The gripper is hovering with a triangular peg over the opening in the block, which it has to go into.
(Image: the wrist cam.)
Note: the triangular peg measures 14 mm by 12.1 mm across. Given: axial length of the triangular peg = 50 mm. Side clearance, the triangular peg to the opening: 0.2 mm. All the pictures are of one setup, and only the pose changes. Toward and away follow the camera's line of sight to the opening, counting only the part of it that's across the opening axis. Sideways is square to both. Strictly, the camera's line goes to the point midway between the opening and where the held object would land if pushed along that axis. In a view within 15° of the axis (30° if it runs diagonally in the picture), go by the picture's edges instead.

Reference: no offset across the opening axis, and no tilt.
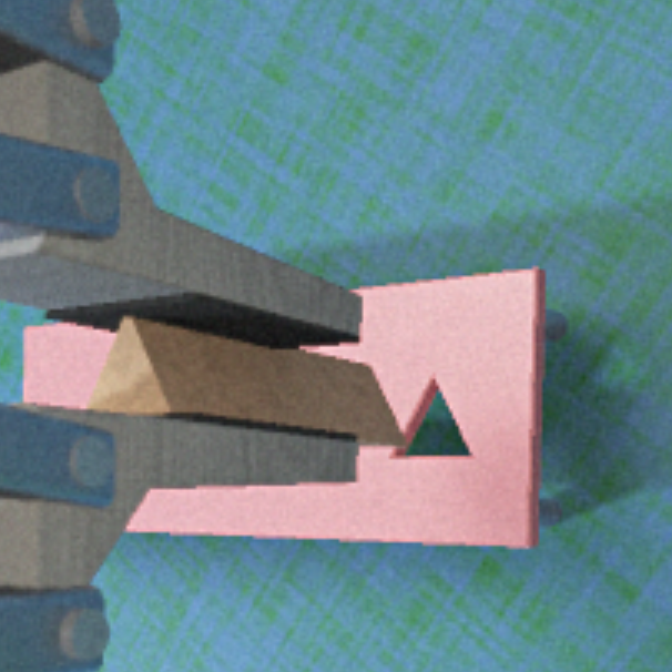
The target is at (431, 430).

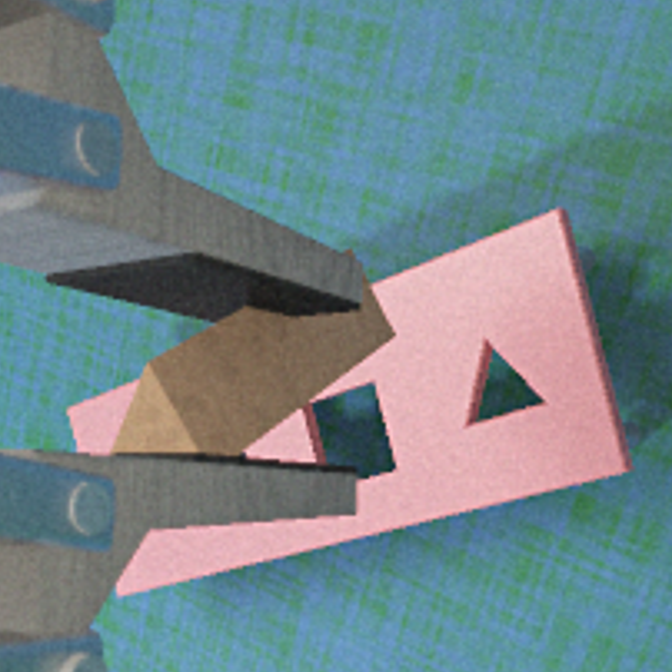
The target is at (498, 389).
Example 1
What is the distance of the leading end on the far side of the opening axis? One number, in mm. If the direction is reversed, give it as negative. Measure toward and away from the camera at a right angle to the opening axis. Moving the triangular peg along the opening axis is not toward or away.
9
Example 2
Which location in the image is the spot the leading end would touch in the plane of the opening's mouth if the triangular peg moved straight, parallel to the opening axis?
(446, 304)
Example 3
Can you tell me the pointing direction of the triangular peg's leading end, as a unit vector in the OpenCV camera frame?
[0.46, -0.45, 0.76]
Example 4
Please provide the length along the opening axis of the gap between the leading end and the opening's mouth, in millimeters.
30 mm

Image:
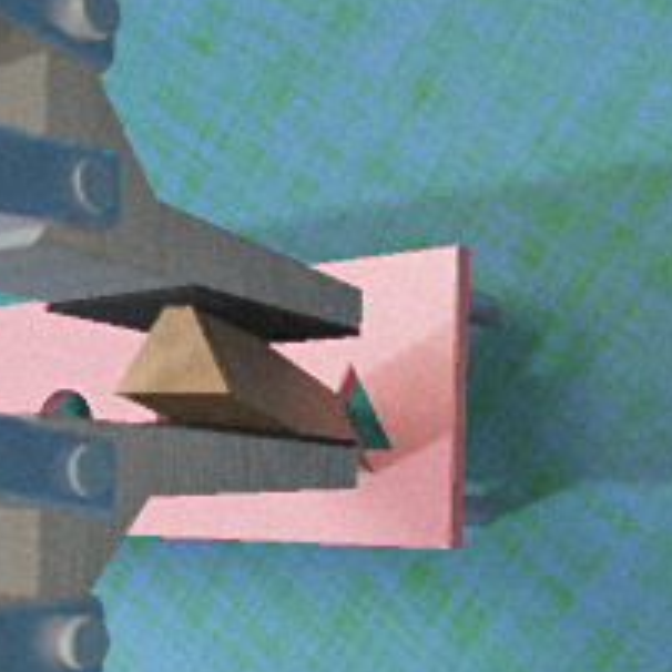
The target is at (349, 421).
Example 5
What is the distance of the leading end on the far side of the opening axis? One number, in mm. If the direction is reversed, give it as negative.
2
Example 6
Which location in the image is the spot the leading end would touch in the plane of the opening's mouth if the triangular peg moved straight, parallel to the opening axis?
(337, 446)
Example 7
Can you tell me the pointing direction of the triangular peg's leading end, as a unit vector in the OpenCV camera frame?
[0.35, 0.11, 0.93]
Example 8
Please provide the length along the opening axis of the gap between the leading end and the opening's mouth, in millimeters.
1 mm

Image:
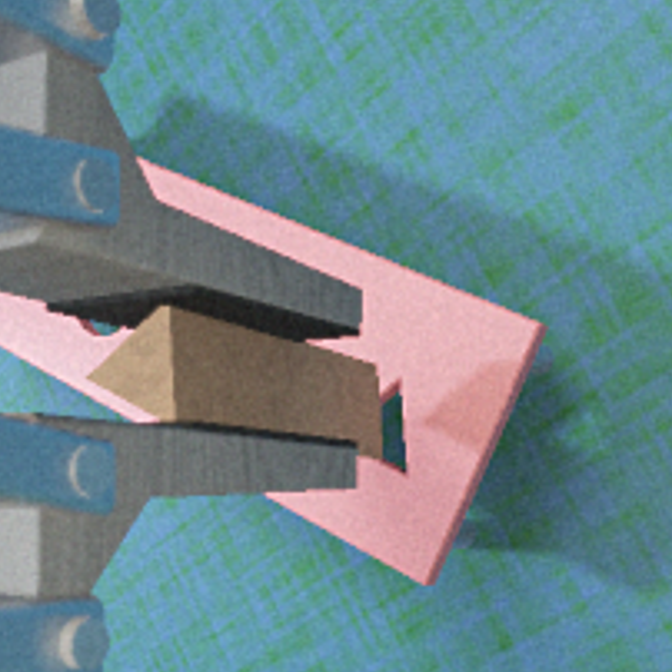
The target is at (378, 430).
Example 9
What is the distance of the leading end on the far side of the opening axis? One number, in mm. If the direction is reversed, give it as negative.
-1
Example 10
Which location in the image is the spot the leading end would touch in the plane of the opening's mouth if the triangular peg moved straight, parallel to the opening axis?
(383, 418)
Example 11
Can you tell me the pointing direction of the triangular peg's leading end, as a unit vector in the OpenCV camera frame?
[0.49, 0.00, 0.87]
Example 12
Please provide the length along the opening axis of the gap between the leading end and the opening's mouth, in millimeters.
9 mm

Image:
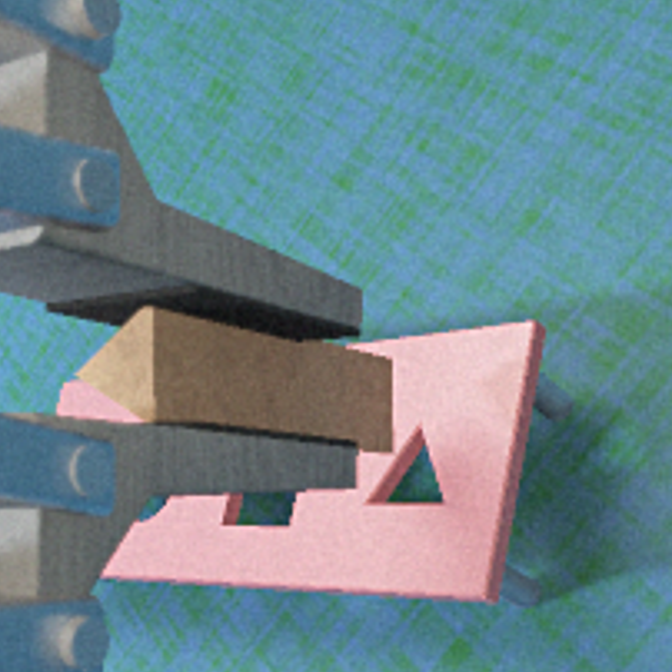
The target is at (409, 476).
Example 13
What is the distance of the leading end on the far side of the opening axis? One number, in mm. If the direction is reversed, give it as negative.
3
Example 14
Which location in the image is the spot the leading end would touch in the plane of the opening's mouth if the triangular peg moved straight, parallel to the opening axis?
(414, 437)
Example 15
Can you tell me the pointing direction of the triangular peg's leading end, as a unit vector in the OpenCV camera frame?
[0.57, -0.01, 0.82]
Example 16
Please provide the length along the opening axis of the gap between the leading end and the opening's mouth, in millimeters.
12 mm
